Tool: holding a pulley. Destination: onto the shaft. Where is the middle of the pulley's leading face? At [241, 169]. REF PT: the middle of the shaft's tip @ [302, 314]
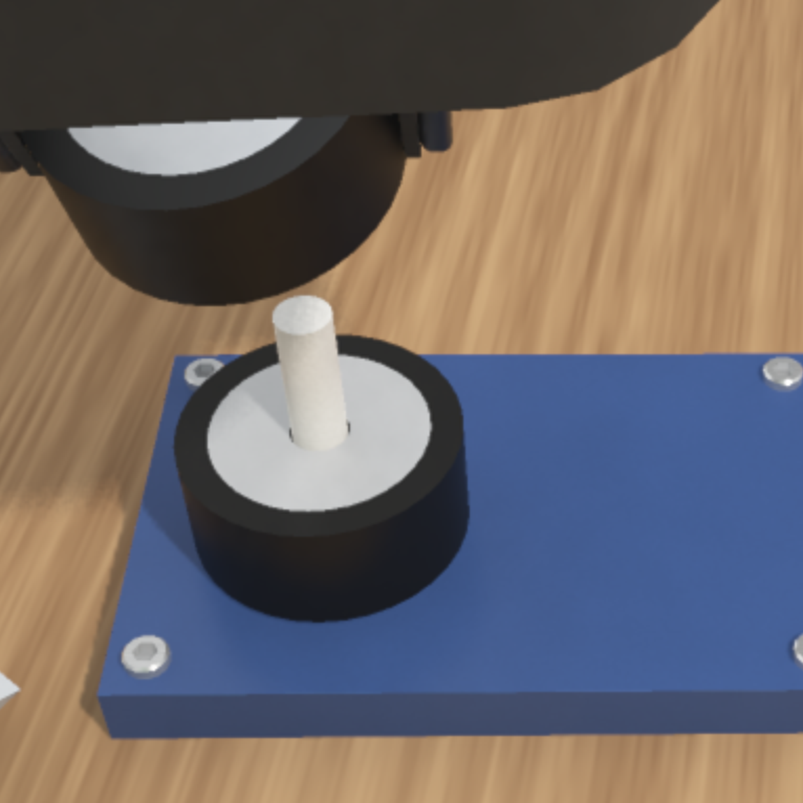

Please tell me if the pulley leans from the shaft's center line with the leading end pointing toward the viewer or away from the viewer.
away
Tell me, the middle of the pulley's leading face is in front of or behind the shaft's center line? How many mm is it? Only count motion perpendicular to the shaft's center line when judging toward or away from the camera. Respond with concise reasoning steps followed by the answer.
Leading end at [241, 169], shaft at [302, 314]
Gap along the axis ≈ 25.3 mm
Pushed straight on, it lands at [270, 337]
Its miss has a component of 18.3 px toward the viewer
Scale that way ≈ 5.32 px/mm
Offset = 18.3 / 5.32 = 3.4 mm
=> in front, 3.4 mm
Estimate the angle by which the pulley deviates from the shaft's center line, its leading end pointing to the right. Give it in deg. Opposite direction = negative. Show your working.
Leading end at [241, 169]
10 mm back along its center line: [215, 111]
If it were straight, that would be at [228, 94]
The difference has a component of 15.2 px to the left
At about 9.45 px/mm, that's 15.2 / 9.45 = 1.6 mm
Its top leans asin(1.6 / 10) = 9° that way, so its leading end points to the right
=> 9
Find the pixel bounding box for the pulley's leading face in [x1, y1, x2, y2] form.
[75, 41, 407, 309]
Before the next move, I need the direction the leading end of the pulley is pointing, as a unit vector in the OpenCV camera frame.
[0.08, 0.48, 0.87]
